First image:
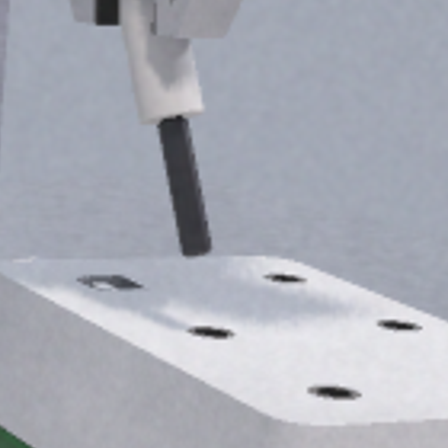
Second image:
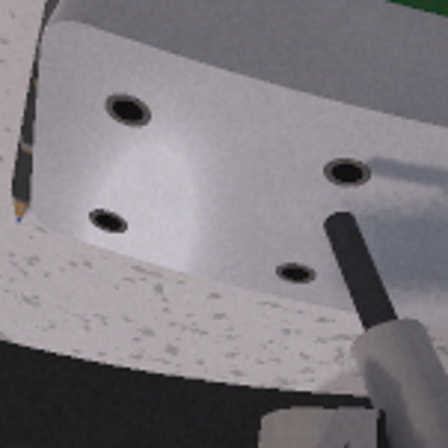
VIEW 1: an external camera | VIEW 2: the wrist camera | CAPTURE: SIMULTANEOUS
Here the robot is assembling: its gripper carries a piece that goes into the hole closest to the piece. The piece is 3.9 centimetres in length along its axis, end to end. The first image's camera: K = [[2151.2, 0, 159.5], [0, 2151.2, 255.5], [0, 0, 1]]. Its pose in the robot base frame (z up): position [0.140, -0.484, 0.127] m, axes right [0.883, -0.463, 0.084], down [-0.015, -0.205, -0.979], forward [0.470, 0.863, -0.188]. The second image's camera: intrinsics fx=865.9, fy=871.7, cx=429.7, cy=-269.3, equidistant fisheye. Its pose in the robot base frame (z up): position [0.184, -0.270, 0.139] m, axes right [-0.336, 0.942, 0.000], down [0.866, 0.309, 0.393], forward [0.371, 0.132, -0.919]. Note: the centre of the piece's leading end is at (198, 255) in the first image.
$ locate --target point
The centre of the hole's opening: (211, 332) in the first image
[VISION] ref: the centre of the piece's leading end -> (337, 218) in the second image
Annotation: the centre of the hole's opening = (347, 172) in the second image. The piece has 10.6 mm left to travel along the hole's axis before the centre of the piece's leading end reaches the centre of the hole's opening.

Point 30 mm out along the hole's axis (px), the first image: (232, 103)
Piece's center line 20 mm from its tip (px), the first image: (168, 102)
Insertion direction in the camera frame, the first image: [-0.08, 0.98, 0.19]
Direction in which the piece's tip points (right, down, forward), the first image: [0.19, 0.98, -0.07]
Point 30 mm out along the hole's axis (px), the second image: (330, 372)
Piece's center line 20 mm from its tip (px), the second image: (393, 353)
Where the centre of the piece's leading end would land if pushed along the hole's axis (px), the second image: (343, 153)
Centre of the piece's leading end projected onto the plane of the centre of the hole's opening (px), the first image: (190, 336)
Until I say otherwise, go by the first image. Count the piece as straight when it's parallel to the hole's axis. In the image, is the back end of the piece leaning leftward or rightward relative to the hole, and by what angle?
Leftward, 16°
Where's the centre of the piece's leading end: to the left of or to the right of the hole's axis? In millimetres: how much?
2.6 mm left
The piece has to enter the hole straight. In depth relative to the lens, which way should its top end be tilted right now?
Toward the lens
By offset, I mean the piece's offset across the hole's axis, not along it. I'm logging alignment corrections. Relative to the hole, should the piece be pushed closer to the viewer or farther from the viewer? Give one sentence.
It should be pushed farther from the viewer.
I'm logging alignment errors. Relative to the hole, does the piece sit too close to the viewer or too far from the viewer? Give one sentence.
It sits too close to the viewer.
